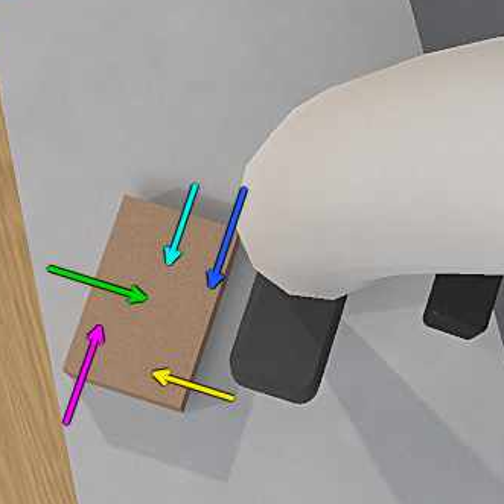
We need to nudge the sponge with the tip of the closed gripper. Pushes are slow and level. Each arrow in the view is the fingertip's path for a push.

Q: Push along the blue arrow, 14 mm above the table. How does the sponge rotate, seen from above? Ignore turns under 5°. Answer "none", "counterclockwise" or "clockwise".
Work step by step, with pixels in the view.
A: The push goes from [244, 189] to [211, 285].
In the view, it goes mostly down.
The center of mass is at [153, 304].
The push's line passes right of the center of mass.
Pushing down, right of the center of mass, turns it clockwise.
Answer: clockwise
